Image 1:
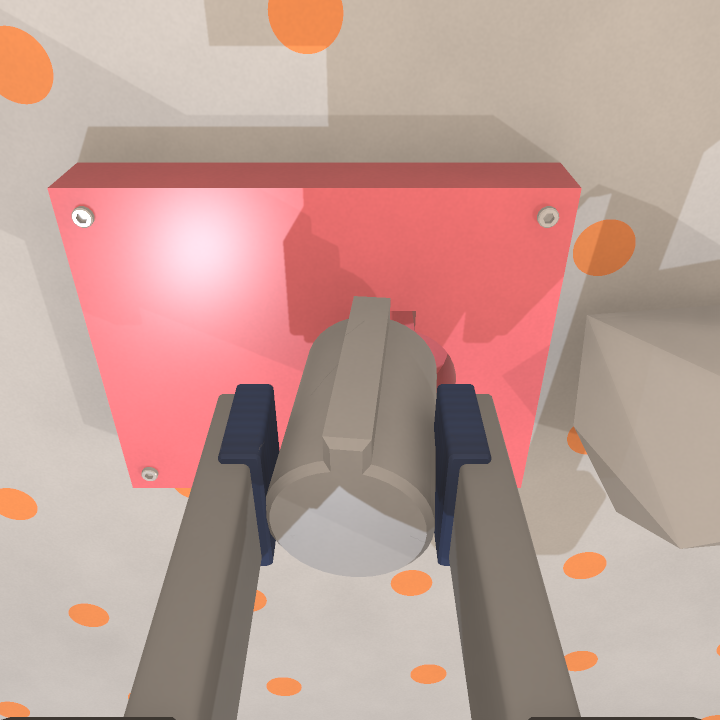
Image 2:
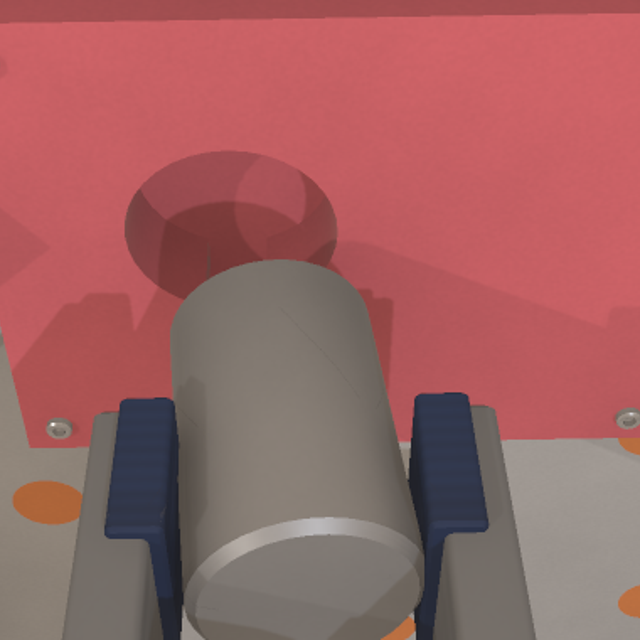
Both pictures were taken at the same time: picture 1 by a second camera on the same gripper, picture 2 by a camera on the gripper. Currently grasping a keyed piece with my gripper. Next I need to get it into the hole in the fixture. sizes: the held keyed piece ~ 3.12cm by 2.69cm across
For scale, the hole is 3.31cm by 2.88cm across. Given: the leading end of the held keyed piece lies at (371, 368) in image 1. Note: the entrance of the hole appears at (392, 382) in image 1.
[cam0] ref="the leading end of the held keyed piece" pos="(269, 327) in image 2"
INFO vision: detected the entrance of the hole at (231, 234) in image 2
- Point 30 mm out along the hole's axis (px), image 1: (399, 477)
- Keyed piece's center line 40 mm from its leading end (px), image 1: (348, 518)
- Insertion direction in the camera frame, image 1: [0.00, -0.57, 0.82]
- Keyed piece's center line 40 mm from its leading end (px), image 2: (306, 587)
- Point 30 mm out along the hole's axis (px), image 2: (224, 408)
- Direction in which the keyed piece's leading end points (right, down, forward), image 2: [-0.12, -0.62, 0.77]
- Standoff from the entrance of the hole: 8.2 mm
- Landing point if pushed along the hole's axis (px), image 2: (269, 285)
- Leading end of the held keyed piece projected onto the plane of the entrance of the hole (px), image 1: (371, 346)

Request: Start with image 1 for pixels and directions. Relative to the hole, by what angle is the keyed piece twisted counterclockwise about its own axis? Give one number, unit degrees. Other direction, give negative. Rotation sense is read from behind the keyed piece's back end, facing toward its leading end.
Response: 0

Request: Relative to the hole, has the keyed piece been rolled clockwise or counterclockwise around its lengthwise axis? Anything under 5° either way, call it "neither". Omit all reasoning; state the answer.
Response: neither

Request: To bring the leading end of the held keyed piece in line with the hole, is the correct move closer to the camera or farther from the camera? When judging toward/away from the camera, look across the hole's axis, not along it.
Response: Farther

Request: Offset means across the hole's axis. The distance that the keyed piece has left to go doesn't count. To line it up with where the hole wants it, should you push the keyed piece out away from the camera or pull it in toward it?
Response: Push out

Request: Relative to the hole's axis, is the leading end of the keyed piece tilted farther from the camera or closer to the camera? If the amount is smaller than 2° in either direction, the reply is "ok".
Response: ok

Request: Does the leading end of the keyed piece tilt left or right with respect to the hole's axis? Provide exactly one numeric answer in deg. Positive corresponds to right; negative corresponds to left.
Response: 6

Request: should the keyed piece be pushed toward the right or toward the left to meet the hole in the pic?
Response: toward the right
